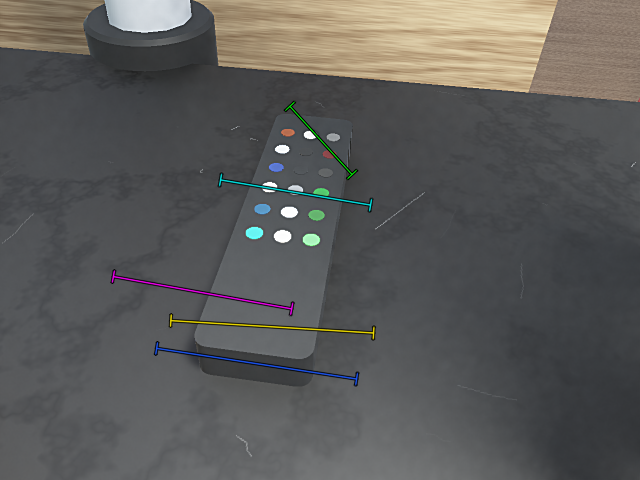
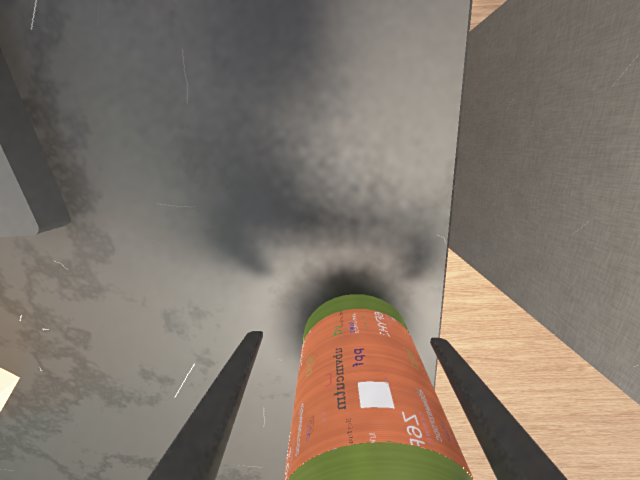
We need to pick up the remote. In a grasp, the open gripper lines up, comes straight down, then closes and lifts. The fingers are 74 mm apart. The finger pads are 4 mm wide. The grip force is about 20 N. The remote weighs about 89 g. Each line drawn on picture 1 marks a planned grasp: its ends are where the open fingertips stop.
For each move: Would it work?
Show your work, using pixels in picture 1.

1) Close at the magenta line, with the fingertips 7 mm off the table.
Open fingertips: [113, 276] and [291, 308]
Way in: a finger hits the remote at [303, 291].
Answer: No
